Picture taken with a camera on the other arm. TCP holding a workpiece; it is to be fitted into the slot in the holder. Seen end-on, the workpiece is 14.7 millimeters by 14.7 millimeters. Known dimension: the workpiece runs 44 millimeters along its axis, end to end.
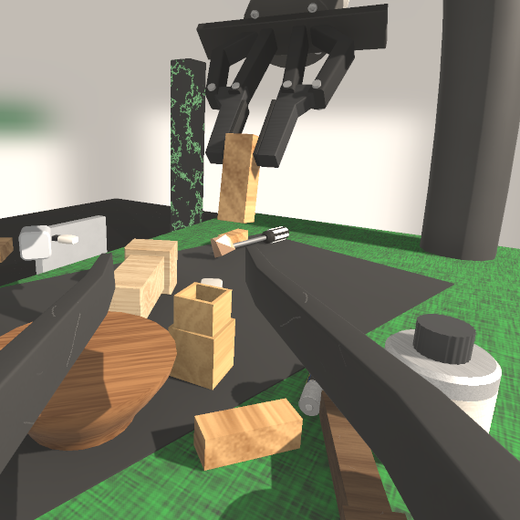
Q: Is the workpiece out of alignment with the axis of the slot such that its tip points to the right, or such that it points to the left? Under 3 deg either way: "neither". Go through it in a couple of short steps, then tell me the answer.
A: Tip at (235, 220)
30 mm back along its center line: (241, 163)
If it were straight, that would be at (238, 163)
The difference has a component of 3.8 px to the right
At about 1.96 px/mm, that's 3.8 / 1.96 = 1.9 mm
Its top leans asin(1.9 / 30) = 4° that way, so its tip points to the left
Answer: left
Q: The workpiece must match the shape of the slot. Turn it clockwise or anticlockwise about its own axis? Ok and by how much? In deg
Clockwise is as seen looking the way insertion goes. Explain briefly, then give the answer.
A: Across its tip, its midline runs from (223, 219) to (249, 222)
Matched to the slot, that would run from (223, 219) to (249, 222)
So it's rolled about 0°
Answer: 0 deg
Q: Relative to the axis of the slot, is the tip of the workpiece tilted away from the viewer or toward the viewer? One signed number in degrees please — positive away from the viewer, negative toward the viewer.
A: -7
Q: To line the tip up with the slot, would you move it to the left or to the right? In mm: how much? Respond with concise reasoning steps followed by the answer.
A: Tip at (235, 220), slot at (203, 292)
Gap along the axis ≈ 39.9 mm
Pushed straight in, it lands at (233, 292)
Its miss has a component of 29.5 px to the right
Scale that way ≈ 1.84 px/mm
Offset = 29.5 / 1.84 = 16.0 mm
Answer: 16.0 mm left
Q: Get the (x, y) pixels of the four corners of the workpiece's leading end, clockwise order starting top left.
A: (217, 219), (228, 218), (253, 222), (243, 223)
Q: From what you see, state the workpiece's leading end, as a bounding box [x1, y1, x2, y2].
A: [217, 218, 253, 223]
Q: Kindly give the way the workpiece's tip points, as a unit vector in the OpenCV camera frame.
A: [-0.09, 0.99, 0.12]
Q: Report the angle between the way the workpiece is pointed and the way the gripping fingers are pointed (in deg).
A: 33
